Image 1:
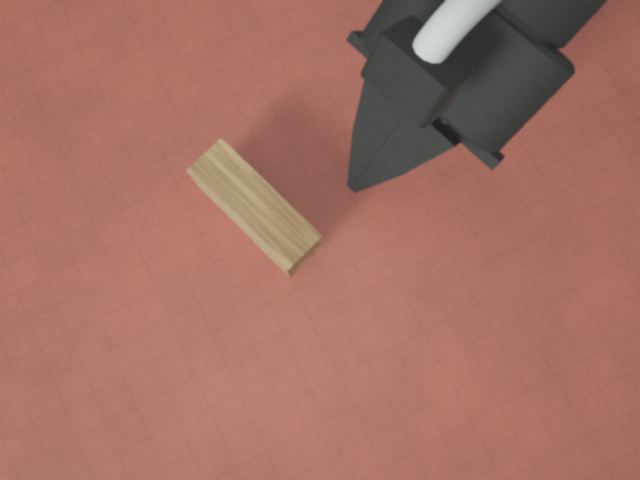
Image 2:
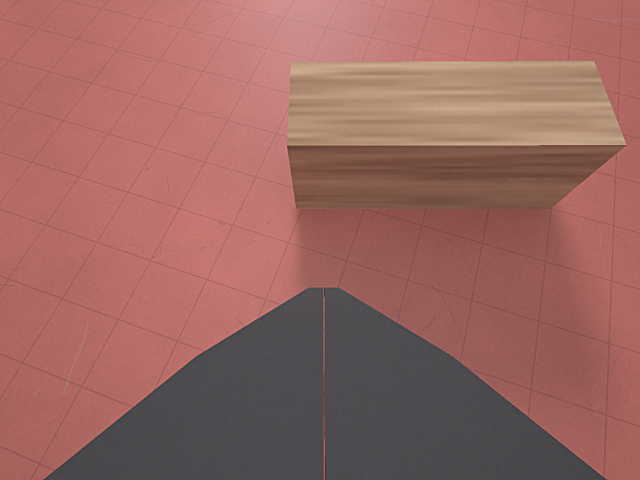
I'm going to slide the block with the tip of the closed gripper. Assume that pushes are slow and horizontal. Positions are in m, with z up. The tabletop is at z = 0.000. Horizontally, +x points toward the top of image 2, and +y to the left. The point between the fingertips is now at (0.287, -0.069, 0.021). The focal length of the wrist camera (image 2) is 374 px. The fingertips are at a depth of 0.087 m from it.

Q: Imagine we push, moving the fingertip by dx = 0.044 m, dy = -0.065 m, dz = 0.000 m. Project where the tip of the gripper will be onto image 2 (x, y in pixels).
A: (556, 137)

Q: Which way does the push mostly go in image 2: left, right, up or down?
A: right

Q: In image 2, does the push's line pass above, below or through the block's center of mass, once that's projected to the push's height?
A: Below it

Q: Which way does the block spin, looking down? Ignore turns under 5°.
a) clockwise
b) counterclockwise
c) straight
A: b

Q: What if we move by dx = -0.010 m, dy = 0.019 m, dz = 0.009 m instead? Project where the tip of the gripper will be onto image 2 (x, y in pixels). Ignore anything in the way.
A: (229, 332)

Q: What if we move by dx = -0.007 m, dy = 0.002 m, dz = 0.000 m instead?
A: (317, 325)

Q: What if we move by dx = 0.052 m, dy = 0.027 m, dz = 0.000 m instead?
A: (229, 117)
